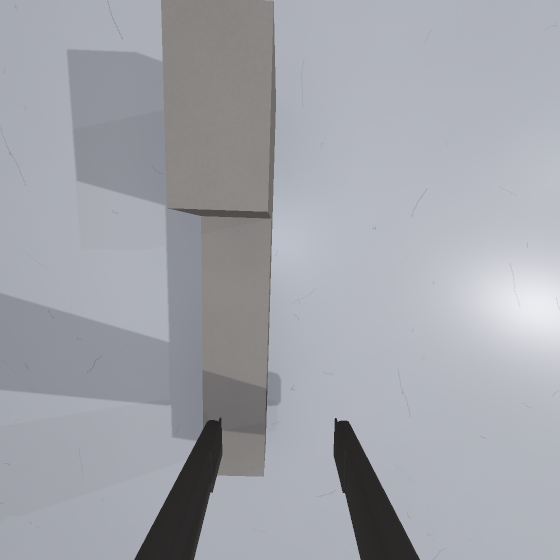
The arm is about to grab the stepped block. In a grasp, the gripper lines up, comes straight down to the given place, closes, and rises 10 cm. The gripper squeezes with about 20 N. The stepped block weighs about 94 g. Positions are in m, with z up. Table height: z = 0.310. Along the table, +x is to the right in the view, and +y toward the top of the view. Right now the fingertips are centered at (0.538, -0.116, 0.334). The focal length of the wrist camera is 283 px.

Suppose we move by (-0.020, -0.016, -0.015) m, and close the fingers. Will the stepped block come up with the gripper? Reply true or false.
true
